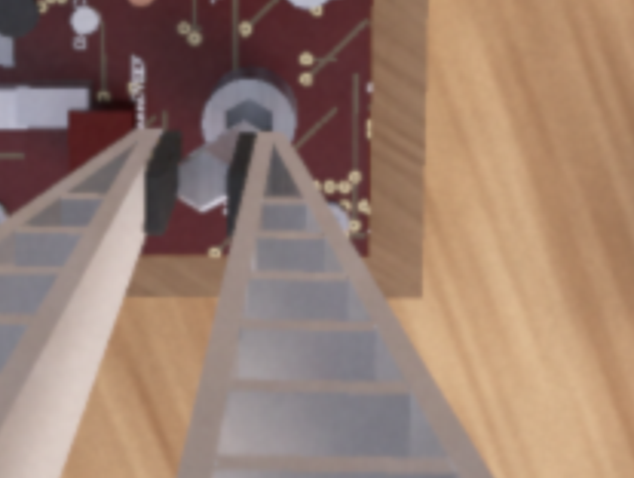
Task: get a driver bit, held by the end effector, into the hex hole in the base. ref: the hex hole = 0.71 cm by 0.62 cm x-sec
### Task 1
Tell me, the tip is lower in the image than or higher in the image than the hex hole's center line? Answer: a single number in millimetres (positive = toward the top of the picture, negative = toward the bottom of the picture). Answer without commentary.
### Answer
-0.9
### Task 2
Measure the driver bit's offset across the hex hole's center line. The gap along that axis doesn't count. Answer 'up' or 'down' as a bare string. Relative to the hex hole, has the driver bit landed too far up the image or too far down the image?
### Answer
down
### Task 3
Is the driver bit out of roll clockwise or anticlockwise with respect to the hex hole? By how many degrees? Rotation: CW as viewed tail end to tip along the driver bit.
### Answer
clockwise, 1 degree
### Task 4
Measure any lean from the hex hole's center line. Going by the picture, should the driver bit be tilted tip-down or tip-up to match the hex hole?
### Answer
tip-up
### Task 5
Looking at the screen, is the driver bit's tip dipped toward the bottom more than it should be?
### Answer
Yes
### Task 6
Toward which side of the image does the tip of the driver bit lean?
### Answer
Right
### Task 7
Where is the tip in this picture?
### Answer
x=244, y=146
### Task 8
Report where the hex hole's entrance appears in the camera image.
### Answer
x=248, y=124
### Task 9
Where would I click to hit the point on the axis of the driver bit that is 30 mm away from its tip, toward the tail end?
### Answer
x=212, y=172
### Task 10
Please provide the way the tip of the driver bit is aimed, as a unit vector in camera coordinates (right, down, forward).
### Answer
[0.02, 0.00, 1.00]
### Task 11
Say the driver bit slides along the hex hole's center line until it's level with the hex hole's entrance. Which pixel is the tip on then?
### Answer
x=247, y=131
